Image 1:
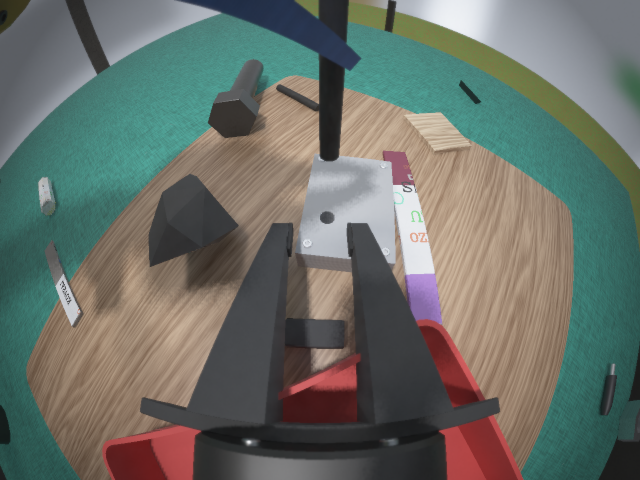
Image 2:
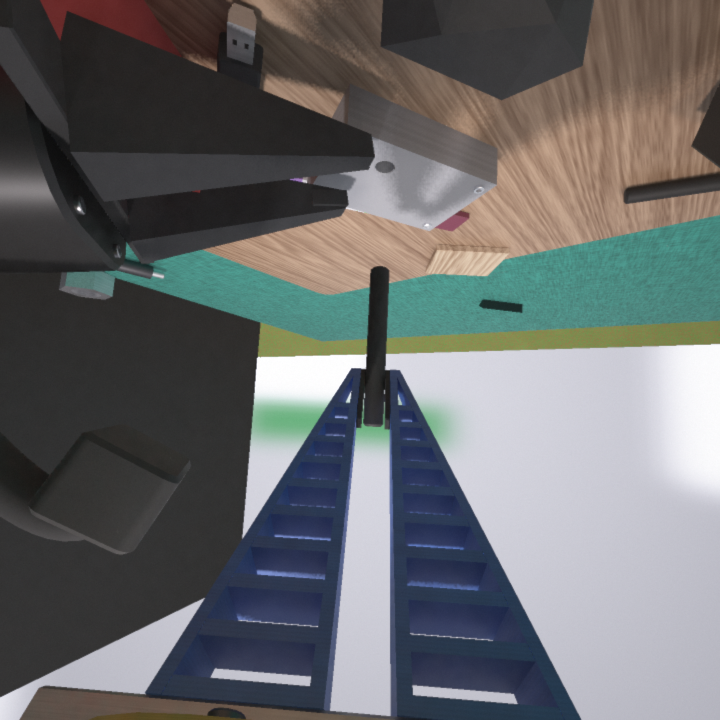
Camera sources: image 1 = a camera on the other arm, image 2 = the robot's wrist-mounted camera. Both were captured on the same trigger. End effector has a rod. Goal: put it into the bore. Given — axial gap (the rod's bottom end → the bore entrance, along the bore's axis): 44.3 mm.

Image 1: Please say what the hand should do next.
It's lined up and straight, so guide it straight in.
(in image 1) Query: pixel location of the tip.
(329, 156)
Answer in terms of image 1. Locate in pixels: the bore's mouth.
(327, 217)
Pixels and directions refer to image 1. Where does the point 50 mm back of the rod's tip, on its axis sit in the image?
(332, 31)
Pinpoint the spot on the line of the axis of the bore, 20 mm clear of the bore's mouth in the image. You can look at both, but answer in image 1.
(328, 194)
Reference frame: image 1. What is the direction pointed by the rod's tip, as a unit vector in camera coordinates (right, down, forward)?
[0.00, 0.47, 0.88]
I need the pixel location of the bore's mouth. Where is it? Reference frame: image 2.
(384, 167)
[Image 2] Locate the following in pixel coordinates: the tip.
(380, 268)
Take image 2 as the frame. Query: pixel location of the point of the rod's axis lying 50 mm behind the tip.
(374, 391)
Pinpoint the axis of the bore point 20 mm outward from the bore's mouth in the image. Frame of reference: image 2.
(382, 212)
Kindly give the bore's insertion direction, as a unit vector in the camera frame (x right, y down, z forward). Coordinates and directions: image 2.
[0.05, -0.99, 0.13]
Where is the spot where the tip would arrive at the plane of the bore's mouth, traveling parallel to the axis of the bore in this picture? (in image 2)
(384, 167)
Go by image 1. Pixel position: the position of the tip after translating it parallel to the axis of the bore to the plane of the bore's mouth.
(327, 217)
